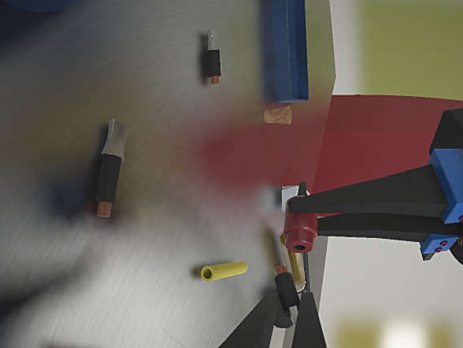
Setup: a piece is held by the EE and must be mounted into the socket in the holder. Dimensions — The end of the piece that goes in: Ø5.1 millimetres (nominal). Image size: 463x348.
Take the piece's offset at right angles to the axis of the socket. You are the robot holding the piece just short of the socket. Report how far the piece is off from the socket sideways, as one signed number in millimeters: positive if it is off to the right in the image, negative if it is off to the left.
-7.8 mm

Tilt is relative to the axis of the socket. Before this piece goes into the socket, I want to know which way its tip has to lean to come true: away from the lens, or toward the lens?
Toward the lens

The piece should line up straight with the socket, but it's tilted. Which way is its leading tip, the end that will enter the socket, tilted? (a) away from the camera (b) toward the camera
a

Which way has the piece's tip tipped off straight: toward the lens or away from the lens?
Away from the lens, by 15°.

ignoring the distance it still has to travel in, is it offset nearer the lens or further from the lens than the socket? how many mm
nearer the lens, 1.7 mm

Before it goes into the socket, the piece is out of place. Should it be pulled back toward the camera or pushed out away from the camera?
Pushed out

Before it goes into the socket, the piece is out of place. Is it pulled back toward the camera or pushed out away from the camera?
Pulled back

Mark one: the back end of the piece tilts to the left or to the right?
right
